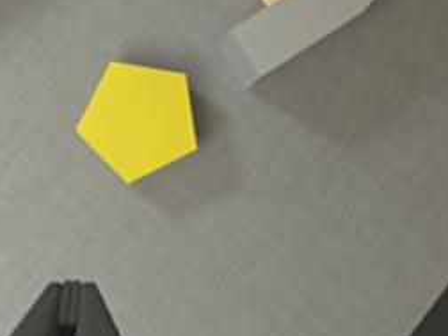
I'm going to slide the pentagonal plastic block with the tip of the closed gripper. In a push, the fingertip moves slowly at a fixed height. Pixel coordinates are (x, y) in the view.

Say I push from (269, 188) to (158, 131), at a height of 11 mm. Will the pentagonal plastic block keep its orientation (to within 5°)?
Yes.

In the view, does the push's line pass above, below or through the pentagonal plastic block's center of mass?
Through it

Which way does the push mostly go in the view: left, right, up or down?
left
